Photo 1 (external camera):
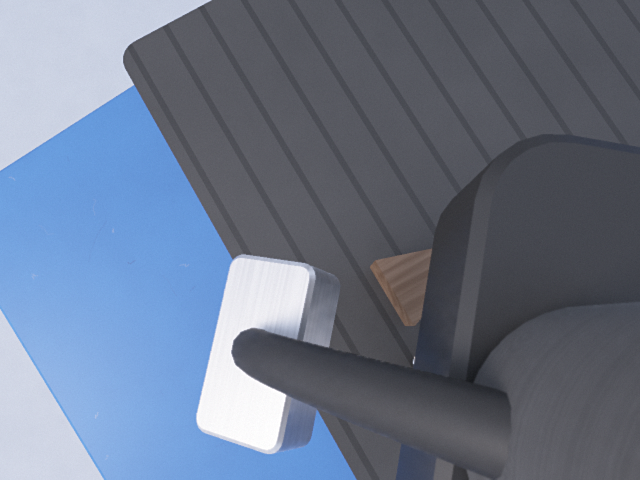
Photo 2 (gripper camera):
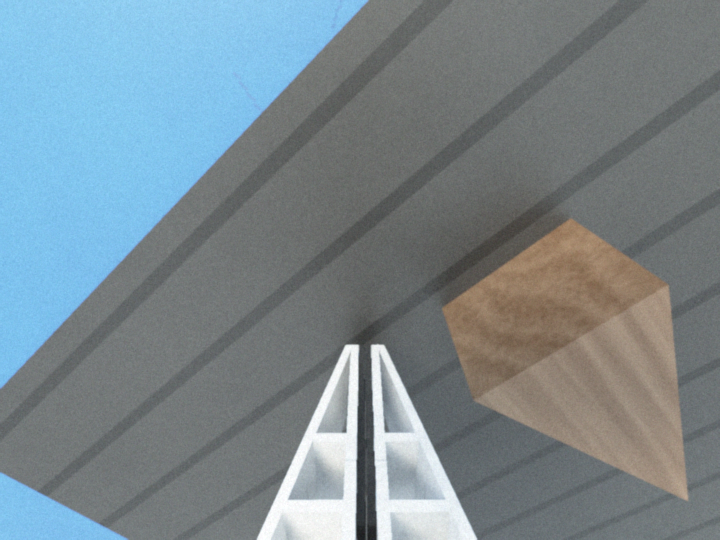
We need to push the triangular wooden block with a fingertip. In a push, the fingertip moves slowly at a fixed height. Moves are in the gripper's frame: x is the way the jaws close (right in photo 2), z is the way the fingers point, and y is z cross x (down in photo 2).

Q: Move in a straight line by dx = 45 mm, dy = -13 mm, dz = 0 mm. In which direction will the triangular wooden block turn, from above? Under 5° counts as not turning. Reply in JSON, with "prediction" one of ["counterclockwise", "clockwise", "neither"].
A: {"prediction": "clockwise"}

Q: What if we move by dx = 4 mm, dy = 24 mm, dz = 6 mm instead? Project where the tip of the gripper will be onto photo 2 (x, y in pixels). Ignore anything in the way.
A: [378, 421]

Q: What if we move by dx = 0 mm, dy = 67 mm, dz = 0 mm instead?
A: [366, 530]

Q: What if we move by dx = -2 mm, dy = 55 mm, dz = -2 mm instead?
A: [360, 513]
